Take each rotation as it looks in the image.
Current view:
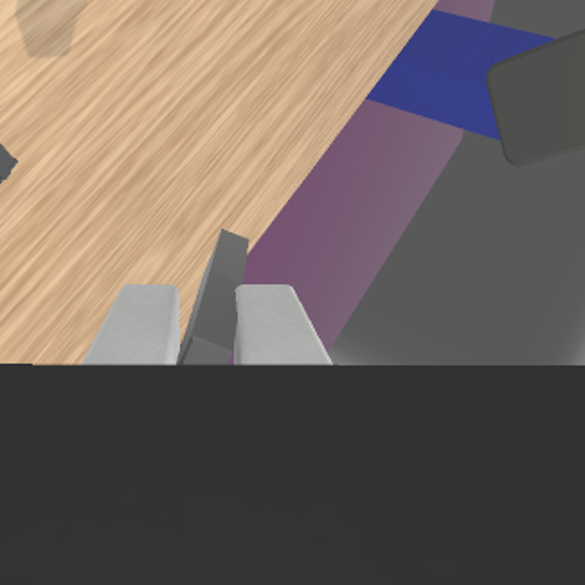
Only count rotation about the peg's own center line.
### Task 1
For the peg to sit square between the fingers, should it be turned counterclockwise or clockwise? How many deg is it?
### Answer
20.7° counterclockwise
